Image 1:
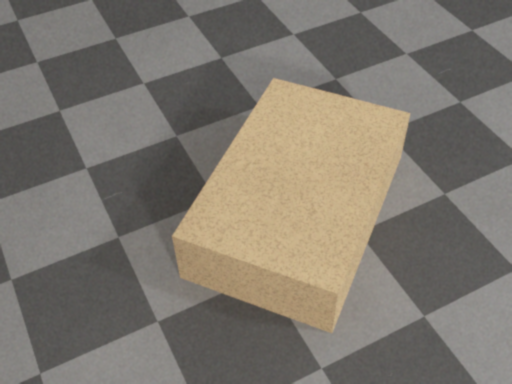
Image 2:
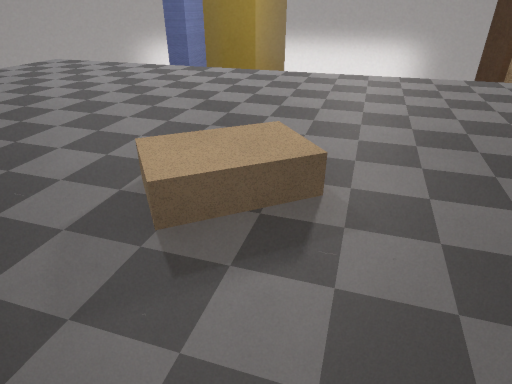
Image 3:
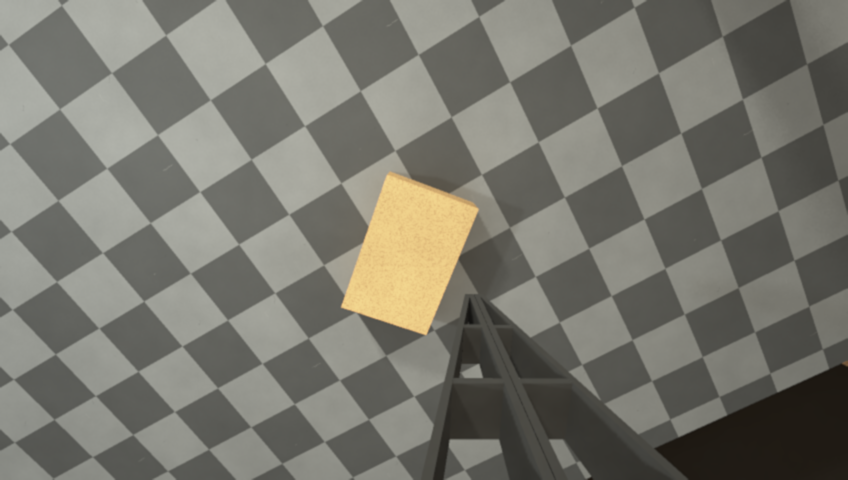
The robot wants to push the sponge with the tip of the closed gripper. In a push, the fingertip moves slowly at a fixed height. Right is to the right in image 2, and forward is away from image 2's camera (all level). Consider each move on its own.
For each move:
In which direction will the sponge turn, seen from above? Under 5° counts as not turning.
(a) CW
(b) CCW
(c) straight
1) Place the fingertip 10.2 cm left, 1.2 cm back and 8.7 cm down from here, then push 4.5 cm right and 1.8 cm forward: c
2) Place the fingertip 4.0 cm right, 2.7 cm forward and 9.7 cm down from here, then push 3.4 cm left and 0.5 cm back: c
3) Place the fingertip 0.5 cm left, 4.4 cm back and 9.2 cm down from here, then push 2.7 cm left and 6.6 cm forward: a
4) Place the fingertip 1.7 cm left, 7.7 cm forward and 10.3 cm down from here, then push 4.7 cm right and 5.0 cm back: a
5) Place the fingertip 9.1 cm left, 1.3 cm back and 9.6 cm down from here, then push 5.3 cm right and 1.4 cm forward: b
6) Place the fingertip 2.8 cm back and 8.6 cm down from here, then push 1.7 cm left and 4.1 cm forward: b
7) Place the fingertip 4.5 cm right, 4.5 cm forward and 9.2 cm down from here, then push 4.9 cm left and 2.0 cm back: c
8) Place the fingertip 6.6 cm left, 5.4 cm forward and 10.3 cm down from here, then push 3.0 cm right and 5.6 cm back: b
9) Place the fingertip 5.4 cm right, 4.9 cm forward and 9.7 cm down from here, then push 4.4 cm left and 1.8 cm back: c
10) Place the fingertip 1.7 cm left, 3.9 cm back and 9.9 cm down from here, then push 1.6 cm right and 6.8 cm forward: b
